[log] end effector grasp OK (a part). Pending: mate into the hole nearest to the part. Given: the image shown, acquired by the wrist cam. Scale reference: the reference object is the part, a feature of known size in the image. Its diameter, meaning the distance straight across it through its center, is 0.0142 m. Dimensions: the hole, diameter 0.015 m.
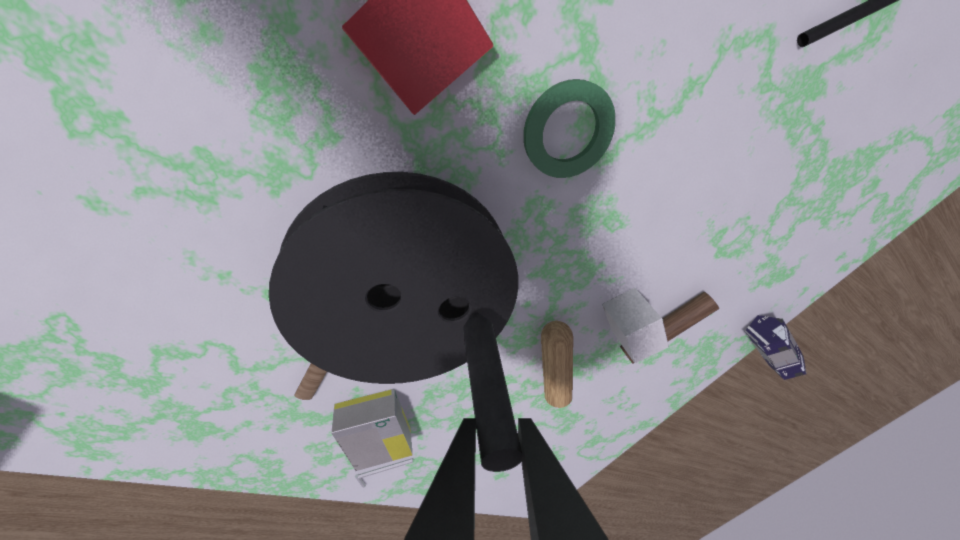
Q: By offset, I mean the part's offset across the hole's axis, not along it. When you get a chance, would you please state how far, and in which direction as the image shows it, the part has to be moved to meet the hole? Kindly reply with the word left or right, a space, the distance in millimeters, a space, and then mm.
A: left 8.8 mm
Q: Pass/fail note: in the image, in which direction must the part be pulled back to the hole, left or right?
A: Left
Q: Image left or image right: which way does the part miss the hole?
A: Image right
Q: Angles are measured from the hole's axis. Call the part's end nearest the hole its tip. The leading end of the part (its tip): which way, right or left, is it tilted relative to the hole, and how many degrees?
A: Right, 5°
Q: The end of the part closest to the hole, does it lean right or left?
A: It leans right.
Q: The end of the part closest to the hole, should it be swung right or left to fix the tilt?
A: It should be swung left.
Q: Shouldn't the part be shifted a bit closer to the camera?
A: Yes
